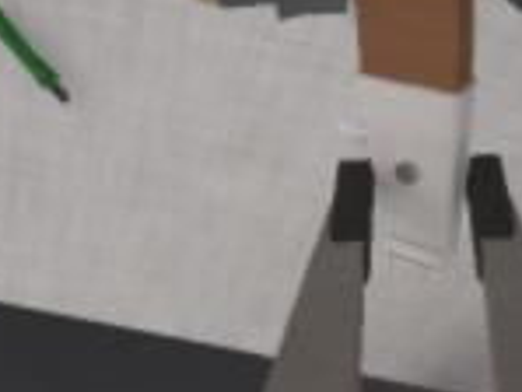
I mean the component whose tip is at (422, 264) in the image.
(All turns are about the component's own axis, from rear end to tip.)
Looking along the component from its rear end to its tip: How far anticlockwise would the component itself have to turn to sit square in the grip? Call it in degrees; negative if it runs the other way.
30
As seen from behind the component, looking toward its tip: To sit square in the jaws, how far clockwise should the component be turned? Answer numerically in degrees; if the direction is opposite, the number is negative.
-30
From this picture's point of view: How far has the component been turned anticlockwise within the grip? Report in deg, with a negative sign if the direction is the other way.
-30
